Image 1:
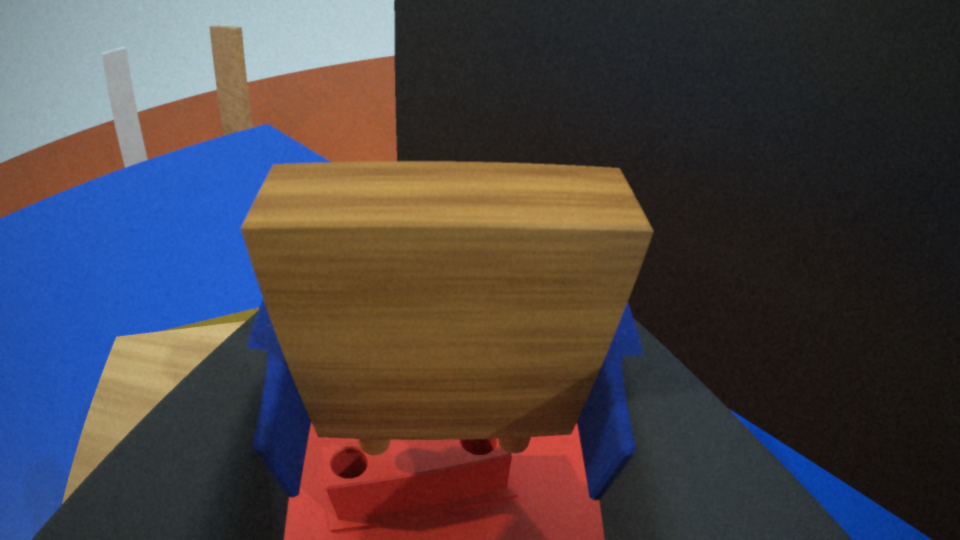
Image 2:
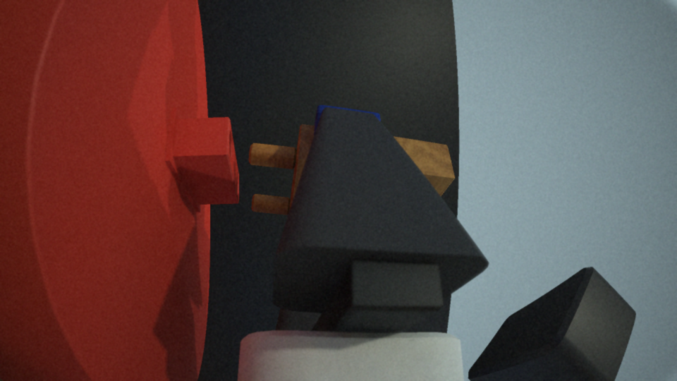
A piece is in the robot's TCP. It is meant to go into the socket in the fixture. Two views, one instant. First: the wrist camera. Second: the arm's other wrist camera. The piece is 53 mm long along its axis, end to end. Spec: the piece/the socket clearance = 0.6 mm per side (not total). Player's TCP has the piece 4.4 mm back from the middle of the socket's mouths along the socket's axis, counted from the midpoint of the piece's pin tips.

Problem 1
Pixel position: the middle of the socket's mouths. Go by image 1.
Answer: x=415, y=451
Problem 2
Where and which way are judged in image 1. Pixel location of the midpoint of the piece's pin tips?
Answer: x=444, y=443
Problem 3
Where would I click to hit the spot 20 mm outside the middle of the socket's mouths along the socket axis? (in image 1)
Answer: x=408, y=380
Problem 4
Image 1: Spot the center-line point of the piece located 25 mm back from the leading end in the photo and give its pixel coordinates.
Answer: x=444, y=361
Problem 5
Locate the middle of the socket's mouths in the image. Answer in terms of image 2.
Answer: x=234, y=166
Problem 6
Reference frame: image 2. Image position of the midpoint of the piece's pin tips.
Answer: x=251, y=180
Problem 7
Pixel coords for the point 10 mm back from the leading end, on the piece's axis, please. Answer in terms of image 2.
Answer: x=285, y=184
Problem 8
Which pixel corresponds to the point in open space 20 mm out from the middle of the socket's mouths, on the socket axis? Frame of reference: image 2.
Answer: x=305, y=165
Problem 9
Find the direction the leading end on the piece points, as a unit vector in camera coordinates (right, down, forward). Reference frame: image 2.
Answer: [-0.98, -0.10, -0.15]
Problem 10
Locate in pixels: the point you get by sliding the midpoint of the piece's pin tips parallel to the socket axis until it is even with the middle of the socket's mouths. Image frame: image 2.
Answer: x=236, y=181
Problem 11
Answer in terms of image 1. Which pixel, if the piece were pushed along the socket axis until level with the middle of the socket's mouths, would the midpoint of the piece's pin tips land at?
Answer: x=444, y=456
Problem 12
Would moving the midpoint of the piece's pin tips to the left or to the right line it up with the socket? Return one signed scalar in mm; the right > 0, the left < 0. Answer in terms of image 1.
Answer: -5.4
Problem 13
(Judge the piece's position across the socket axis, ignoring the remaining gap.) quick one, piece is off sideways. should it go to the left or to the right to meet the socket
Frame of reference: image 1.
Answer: to the left
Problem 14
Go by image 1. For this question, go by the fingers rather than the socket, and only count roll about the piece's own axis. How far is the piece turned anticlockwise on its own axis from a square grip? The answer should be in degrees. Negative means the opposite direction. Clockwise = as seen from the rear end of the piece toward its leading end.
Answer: 1
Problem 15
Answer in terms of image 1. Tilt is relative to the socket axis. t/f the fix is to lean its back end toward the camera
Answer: false
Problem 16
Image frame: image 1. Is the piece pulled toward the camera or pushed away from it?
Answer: pulled
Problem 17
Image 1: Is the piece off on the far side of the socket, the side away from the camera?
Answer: No
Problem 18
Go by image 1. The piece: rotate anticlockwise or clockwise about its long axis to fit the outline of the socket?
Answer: Anticlockwise
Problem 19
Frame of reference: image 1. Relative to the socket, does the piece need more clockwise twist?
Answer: No.
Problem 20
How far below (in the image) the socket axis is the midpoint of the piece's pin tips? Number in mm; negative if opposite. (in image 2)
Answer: 4.1
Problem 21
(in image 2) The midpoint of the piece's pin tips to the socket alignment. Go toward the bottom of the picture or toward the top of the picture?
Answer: Up
